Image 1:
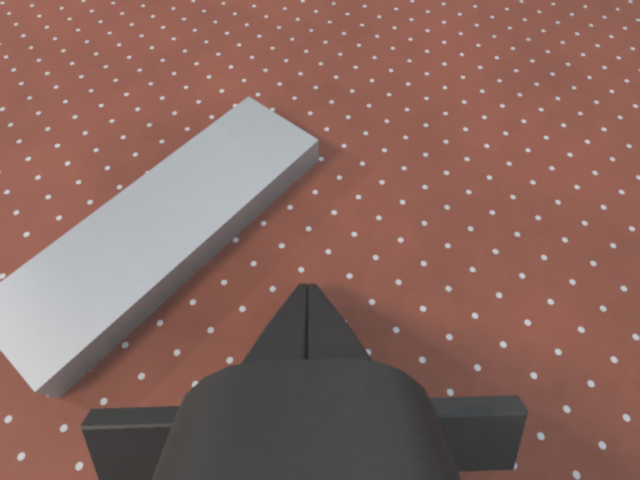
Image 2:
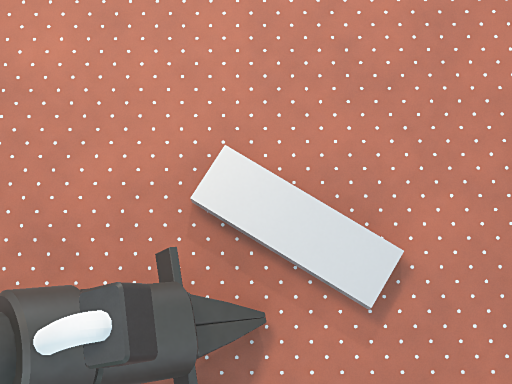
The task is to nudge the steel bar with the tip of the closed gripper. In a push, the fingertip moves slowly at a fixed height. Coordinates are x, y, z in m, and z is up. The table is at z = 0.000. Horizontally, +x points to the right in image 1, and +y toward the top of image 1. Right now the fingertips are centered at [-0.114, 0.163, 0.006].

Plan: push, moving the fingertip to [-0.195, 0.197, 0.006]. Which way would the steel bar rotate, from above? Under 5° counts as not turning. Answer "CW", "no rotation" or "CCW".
CW

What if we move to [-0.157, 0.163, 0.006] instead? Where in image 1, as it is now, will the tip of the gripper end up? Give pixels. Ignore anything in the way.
[197, 294]

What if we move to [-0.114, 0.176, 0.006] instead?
[308, 265]

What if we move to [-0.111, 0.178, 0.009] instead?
[316, 256]

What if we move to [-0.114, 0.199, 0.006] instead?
[309, 218]

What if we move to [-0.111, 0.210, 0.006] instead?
[315, 196]
